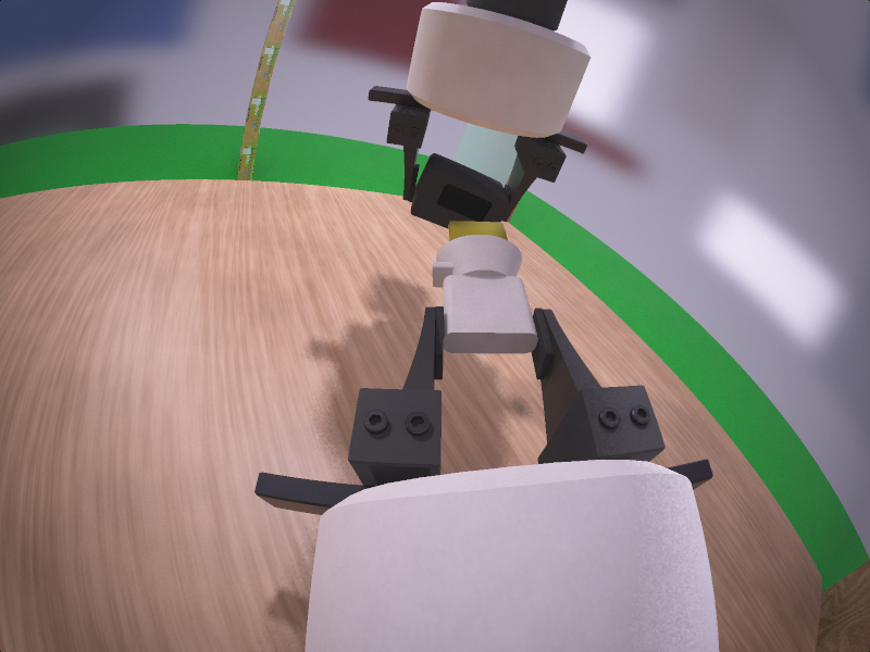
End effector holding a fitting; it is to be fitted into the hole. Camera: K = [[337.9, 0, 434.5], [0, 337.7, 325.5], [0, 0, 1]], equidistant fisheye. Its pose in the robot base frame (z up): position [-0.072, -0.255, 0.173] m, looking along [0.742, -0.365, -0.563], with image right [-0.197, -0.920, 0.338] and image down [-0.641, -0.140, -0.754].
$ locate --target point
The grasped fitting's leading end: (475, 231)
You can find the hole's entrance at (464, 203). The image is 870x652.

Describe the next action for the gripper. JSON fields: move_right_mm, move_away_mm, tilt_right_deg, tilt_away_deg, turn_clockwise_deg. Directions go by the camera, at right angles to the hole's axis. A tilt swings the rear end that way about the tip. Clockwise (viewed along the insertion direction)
{"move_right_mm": -3.2, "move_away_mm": -0.7, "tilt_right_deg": 0, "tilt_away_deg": 0, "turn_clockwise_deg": 24}
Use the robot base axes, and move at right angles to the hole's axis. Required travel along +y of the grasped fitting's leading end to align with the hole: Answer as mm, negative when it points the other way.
3
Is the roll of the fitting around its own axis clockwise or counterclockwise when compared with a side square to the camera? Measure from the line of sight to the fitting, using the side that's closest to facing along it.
clockwise
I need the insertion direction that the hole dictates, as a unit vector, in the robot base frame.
[0.97, -0.17, 0.15]
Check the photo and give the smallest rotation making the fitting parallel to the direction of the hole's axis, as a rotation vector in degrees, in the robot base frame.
[0, 0, 0]
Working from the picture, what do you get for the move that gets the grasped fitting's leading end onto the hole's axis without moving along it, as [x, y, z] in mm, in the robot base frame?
[0.7, 3.0, -1.0]
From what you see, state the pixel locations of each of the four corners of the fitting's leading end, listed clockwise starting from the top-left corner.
(450, 220), (501, 222), (499, 241), (449, 239)
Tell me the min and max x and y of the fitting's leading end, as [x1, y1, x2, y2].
[449, 220, 501, 241]
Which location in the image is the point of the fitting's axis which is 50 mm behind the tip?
(485, 304)
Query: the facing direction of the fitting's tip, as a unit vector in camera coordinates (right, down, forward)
[0.02, -0.72, 0.70]
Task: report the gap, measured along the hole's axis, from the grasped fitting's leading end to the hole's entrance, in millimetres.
30 mm
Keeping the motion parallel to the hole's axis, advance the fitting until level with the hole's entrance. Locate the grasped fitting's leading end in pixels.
(470, 203)
